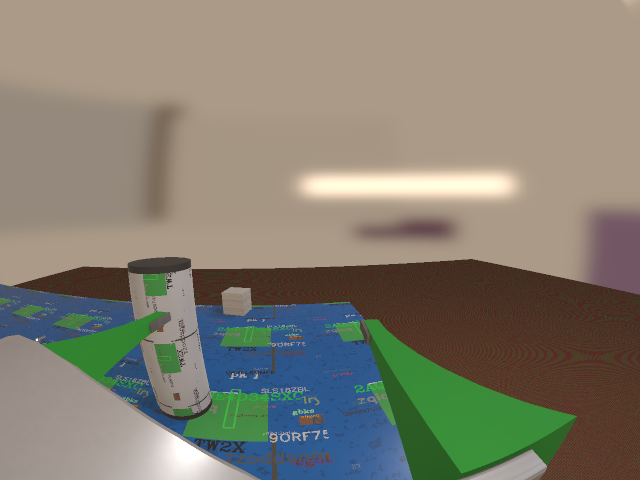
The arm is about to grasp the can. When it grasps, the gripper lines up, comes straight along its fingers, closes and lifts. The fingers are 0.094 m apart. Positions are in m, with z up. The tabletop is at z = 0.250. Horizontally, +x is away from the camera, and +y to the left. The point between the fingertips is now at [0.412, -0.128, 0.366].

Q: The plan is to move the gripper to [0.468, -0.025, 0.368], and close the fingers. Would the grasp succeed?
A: Yes
